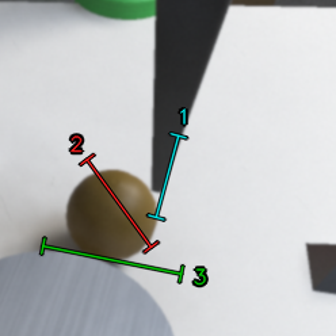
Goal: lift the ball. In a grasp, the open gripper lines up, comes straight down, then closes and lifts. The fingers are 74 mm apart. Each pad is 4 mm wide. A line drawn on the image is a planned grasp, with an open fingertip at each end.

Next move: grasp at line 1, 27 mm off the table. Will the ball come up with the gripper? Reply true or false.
false
